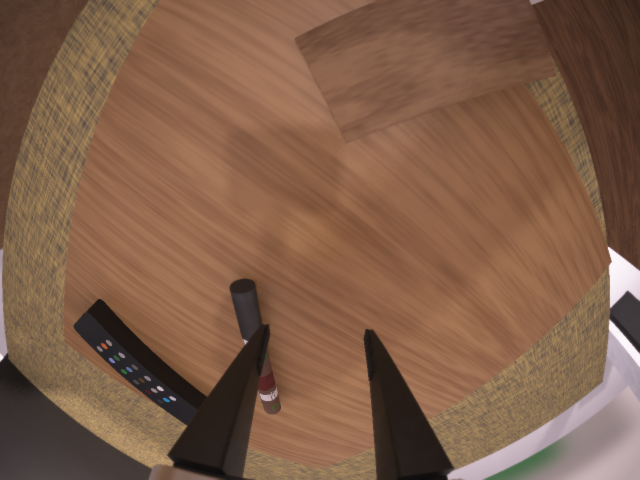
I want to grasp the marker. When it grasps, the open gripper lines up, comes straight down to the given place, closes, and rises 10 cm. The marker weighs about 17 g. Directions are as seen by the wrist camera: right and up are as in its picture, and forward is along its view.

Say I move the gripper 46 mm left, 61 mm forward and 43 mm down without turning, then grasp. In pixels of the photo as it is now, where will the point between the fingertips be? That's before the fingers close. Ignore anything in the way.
[257, 357]

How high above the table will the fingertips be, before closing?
6 mm

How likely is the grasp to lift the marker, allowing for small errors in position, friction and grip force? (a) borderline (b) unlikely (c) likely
c
